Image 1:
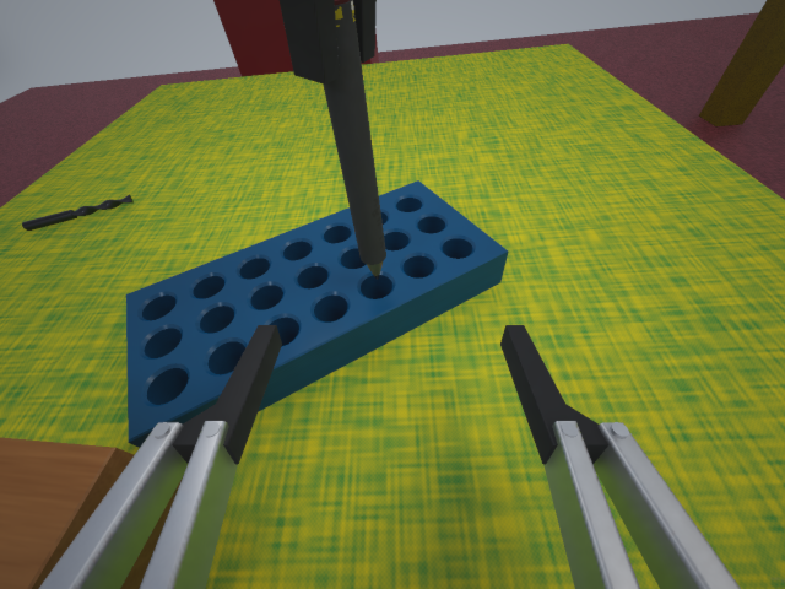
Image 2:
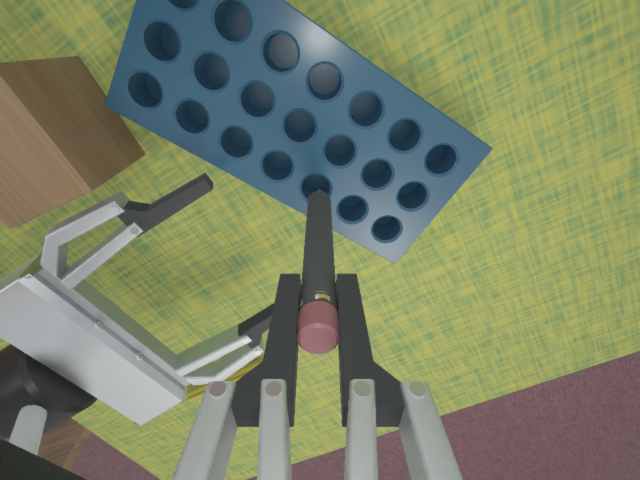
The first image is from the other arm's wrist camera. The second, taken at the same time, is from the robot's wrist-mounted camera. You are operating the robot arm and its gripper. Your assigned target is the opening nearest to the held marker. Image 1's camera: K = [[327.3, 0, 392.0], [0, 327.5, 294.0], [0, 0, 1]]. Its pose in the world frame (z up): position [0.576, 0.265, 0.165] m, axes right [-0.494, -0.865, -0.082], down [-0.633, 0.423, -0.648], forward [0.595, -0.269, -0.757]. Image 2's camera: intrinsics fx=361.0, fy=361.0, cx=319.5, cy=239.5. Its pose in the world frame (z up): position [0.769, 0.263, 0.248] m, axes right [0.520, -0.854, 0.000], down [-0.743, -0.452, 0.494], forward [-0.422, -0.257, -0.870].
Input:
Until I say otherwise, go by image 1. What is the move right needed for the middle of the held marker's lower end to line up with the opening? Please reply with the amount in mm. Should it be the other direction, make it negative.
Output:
-1.2
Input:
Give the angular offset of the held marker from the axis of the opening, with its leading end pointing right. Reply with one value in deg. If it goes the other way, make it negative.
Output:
0
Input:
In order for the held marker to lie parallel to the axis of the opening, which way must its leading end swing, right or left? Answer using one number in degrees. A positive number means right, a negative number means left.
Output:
0
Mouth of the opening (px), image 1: [376, 284]
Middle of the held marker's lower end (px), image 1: [377, 278]
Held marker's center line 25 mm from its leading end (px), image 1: [371, 244]
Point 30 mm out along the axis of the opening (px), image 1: [369, 244]
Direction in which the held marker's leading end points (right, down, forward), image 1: [0.08, 0.65, 0.76]
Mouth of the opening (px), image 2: [315, 189]
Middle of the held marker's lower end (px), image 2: [319, 190]
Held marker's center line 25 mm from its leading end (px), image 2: [319, 206]
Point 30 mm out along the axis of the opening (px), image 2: [315, 208]
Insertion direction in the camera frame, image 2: [0.00, -0.49, 0.87]
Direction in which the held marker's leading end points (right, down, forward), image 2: [0.00, -0.49, 0.87]
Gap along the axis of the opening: 2.9 mm
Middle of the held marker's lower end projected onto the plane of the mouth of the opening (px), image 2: [319, 188]
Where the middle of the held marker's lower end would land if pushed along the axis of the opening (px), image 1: [377, 282]
